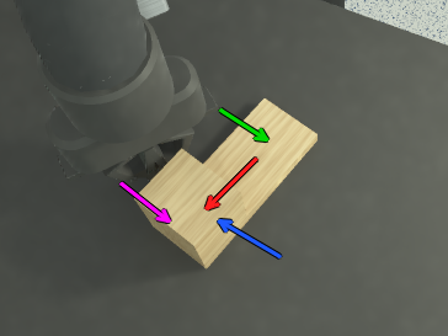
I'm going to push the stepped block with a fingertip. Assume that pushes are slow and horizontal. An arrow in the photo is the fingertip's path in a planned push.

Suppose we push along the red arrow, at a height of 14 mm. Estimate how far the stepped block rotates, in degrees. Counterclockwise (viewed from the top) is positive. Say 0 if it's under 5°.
0
